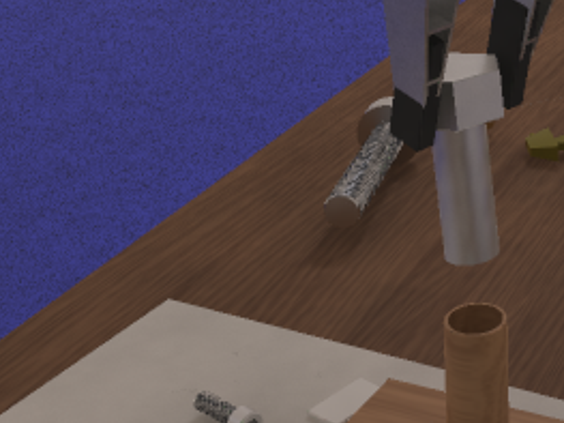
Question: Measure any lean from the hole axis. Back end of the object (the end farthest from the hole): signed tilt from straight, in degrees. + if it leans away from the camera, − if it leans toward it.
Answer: 5°
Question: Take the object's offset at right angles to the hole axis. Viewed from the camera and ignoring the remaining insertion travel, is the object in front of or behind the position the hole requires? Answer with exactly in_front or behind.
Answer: behind
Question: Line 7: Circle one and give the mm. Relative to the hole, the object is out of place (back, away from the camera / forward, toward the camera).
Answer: Back, away from the camera, 4.5 mm
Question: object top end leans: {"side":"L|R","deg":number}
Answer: {"side":"L","deg":5}
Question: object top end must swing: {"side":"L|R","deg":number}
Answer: {"side":"R","deg":5}
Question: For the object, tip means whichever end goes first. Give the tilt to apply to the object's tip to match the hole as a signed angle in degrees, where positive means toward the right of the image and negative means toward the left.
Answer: -5°
